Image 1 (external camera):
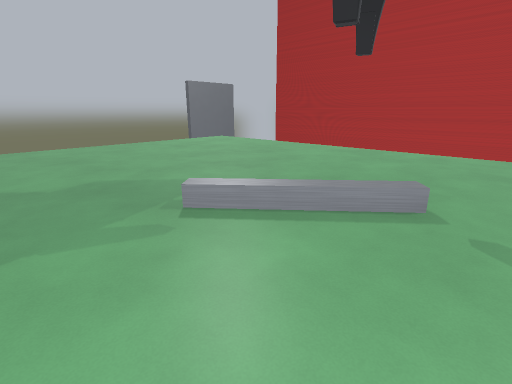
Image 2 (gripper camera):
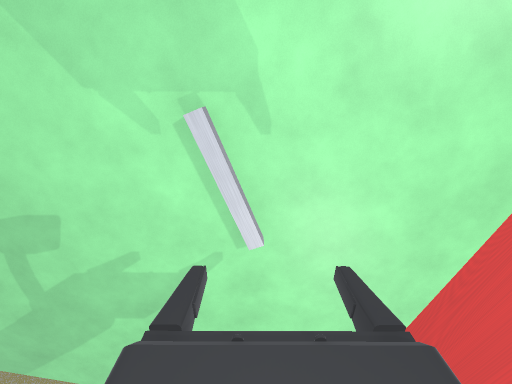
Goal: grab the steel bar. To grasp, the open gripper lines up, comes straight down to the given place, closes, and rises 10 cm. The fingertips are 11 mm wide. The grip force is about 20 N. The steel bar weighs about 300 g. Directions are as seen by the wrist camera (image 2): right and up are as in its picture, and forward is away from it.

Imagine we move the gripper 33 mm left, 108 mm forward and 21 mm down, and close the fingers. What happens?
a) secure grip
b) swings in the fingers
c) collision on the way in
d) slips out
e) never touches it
e

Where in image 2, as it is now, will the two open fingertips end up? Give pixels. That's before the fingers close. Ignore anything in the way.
(199, 255) and (270, 256)

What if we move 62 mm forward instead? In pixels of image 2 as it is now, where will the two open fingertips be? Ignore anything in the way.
(222, 247) and (310, 247)

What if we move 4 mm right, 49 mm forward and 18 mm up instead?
(223, 229) and (318, 229)

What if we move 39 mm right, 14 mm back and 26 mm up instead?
(270, 235) and (411, 236)

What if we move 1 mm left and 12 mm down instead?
(205, 290) and (333, 291)
